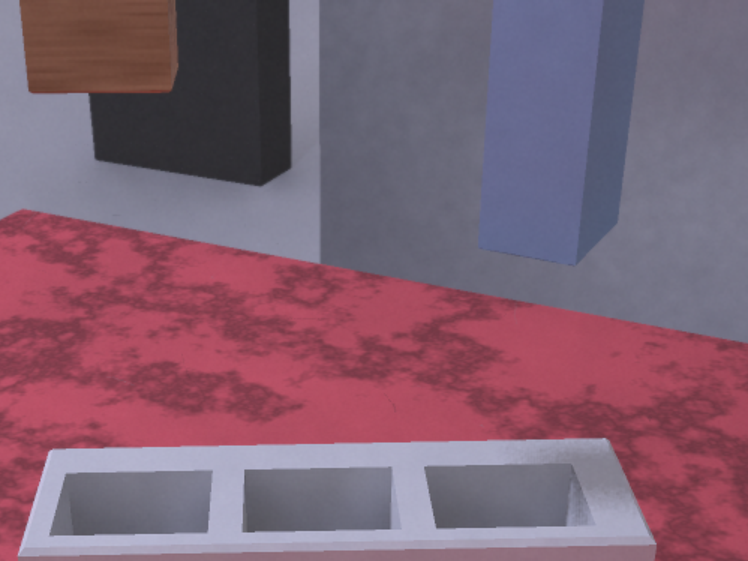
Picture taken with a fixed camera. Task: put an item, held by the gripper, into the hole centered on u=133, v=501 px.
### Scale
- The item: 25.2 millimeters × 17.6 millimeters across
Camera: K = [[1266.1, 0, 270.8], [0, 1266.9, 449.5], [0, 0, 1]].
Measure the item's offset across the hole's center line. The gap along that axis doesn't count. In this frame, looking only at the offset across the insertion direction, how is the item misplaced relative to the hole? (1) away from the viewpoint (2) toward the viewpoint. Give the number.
1
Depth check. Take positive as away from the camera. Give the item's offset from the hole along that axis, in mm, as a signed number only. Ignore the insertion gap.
+17.5
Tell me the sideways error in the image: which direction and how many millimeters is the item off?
Right, 1.9 mm
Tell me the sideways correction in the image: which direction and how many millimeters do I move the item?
Left, 1.9 mm
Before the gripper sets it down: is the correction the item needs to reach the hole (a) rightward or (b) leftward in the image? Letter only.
b
